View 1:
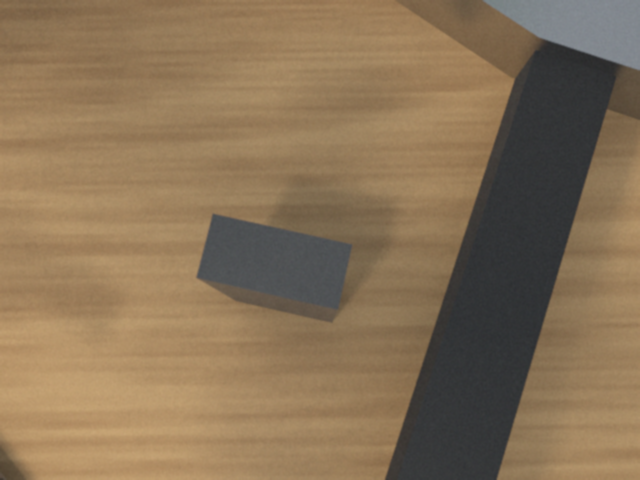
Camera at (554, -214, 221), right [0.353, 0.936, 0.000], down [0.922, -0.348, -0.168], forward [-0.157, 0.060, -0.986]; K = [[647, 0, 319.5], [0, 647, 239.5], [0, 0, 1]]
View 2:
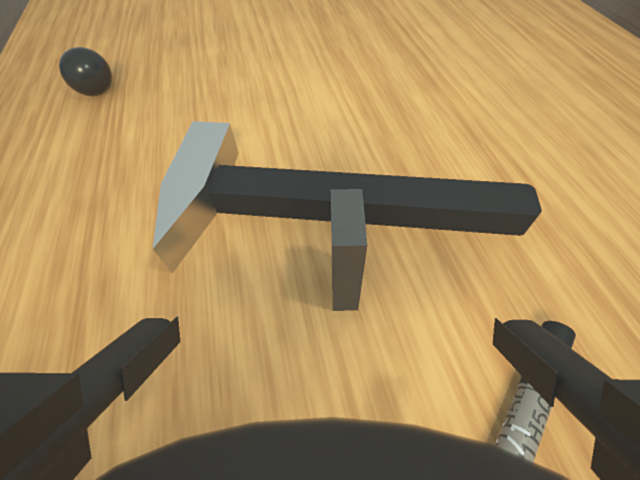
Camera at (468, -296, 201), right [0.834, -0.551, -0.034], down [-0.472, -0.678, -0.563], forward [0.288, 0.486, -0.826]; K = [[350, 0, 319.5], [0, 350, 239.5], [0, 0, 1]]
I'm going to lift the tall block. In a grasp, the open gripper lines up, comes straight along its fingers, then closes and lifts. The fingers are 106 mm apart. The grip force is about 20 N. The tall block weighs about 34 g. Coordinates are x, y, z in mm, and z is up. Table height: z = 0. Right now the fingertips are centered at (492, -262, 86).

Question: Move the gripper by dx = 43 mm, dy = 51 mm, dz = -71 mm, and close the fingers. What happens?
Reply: It's held firmly, and lifts cleanly.

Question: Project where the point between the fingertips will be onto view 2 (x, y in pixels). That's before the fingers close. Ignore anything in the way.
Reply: (343, 265)
